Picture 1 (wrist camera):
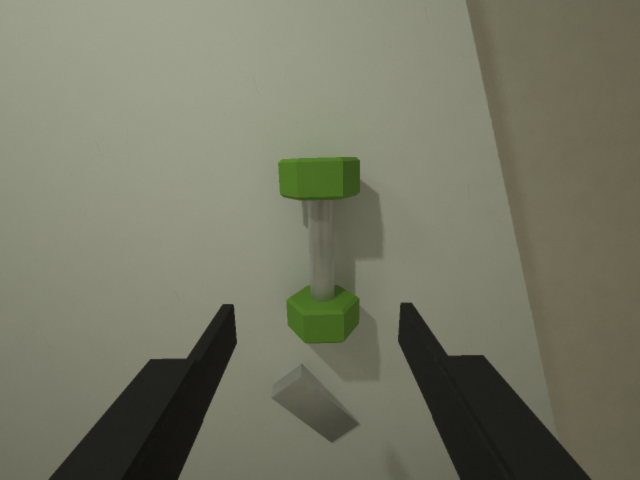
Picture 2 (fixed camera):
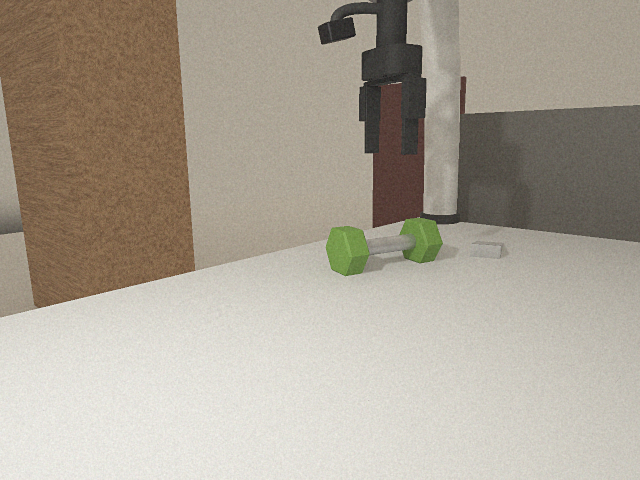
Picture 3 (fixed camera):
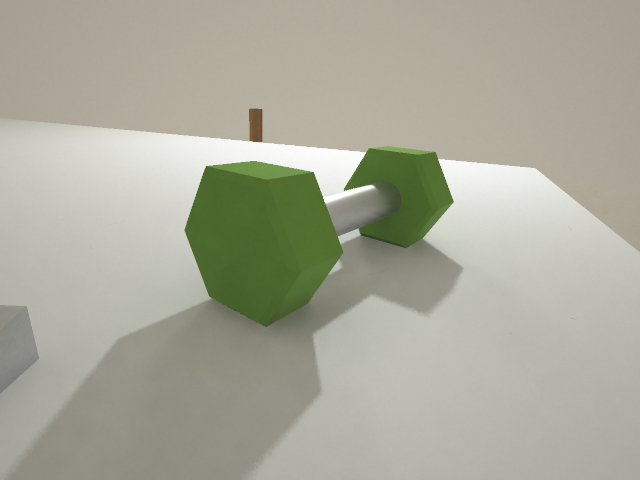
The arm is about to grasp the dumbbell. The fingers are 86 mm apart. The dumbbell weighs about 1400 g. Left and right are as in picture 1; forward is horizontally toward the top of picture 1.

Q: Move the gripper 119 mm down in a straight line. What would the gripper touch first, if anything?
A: Nothing
